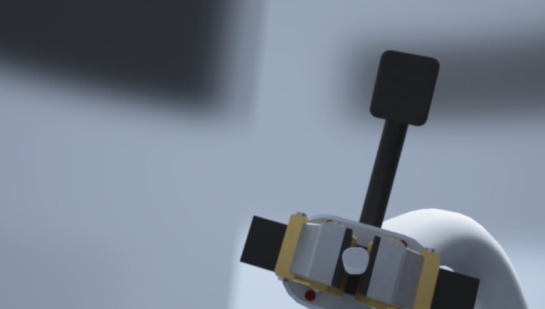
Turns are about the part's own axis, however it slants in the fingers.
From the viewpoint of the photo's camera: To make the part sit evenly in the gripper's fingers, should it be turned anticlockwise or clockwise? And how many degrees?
18.6° clockwise

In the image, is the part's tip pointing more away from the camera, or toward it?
toward

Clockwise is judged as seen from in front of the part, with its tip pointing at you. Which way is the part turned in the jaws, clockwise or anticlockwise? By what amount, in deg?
18.6° anticlockwise
